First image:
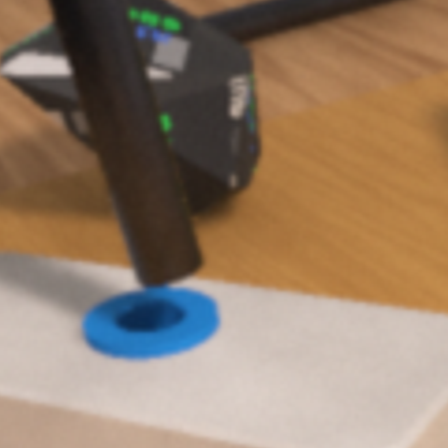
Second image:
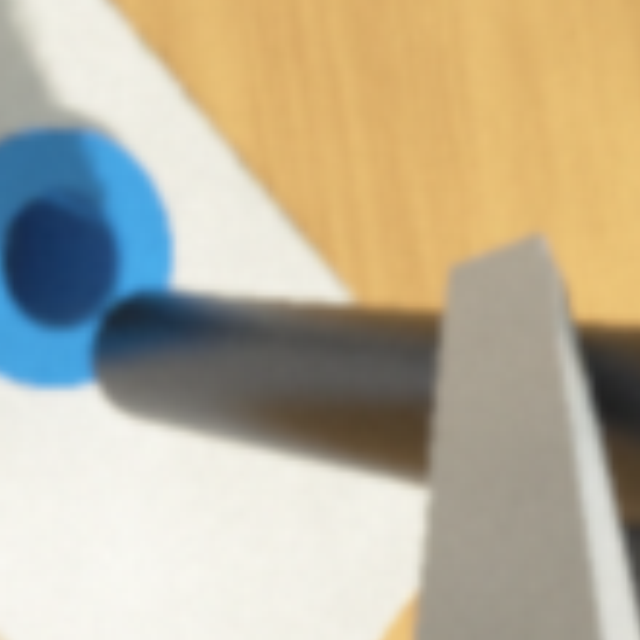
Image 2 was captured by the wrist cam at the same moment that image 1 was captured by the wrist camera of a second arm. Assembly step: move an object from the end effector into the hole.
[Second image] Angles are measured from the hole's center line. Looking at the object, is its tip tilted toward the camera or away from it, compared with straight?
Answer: away

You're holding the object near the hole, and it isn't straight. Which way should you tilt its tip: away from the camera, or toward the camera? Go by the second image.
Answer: toward

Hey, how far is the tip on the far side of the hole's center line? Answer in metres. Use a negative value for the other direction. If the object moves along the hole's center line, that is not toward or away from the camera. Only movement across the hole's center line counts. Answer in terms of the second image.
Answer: +0.0052

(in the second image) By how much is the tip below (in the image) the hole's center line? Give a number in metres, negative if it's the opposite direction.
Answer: +0.0082

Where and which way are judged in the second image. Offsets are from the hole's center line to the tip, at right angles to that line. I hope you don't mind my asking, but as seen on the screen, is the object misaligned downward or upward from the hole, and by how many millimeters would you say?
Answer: Downward, 8.2 mm
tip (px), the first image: (170, 270)
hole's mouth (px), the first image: (150, 315)
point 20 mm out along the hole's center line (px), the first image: (138, 226)
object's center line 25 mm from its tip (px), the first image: (134, 155)
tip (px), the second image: (154, 355)
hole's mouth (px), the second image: (62, 259)
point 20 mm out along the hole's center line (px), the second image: (161, 274)
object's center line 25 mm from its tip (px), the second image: (259, 372)
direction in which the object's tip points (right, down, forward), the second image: [-0.44, 0.09, 0.89]
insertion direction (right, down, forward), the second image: [-0.58, 0.04, 0.82]
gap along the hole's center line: 0.0131 m
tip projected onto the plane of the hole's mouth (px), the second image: (90, 341)
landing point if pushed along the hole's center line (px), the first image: (177, 329)
